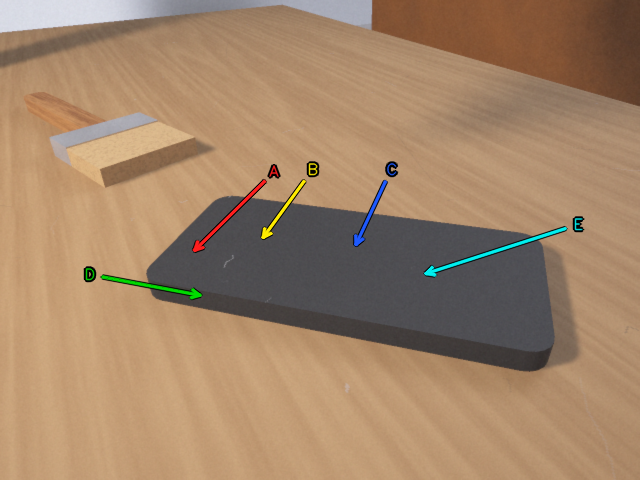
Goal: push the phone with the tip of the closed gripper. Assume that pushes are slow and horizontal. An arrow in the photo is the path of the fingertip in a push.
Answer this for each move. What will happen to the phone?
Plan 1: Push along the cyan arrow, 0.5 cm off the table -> It slides, and turns clockwise by about 25° (seen from above).
